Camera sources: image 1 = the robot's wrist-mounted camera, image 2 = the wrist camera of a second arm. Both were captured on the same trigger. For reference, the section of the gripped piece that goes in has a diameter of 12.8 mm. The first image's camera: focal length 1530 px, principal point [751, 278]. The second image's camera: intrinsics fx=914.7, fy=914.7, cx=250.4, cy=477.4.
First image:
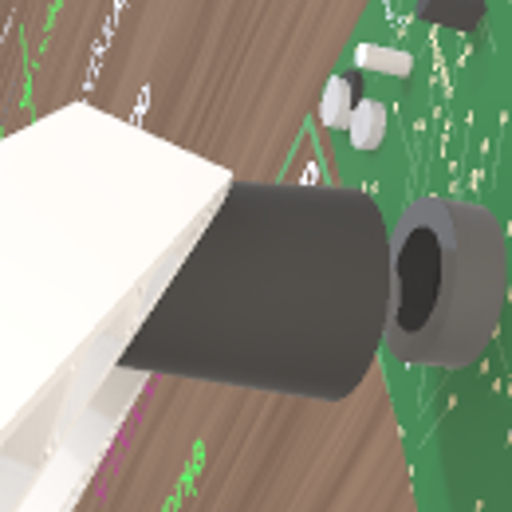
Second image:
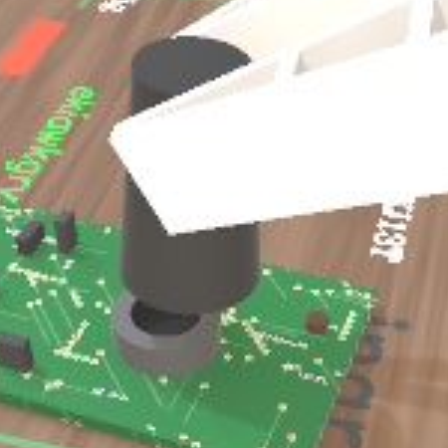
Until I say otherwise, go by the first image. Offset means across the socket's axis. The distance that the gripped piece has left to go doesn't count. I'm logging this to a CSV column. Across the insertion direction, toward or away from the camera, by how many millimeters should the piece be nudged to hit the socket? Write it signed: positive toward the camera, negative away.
-3.7
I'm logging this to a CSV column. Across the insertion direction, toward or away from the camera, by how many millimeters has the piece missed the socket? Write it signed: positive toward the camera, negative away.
3.7
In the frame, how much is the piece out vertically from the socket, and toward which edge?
2.9 mm, toward the bottom edge
